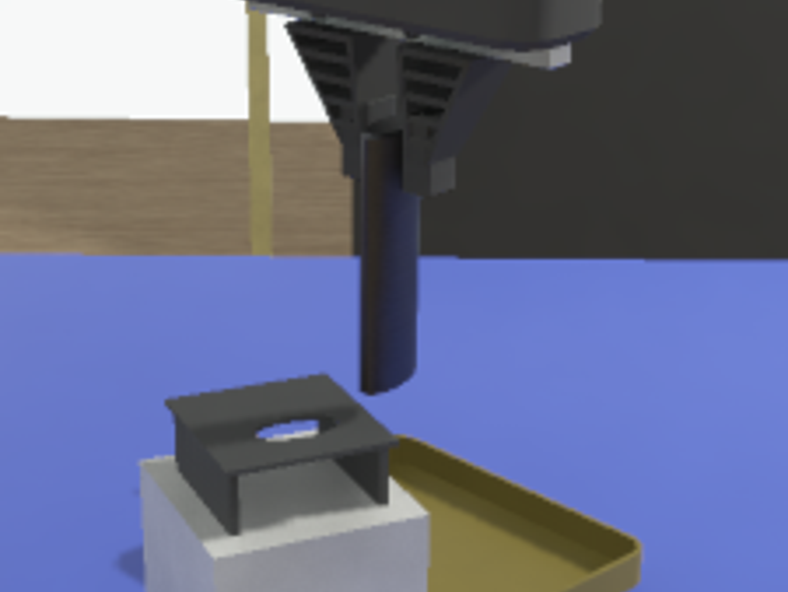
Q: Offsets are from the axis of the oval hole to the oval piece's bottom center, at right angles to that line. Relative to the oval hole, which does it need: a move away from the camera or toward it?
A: toward

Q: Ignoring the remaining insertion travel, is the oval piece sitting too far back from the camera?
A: Yes.

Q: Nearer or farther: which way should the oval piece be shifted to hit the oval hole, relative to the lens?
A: Nearer

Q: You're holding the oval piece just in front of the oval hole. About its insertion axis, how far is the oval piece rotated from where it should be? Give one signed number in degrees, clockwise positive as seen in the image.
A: -25°

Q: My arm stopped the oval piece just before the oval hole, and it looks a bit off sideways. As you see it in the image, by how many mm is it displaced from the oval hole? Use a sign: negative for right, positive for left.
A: -28.4 mm

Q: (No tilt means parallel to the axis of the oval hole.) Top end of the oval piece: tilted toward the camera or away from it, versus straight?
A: Toward

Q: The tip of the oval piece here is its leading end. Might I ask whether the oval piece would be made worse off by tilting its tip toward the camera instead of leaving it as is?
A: No
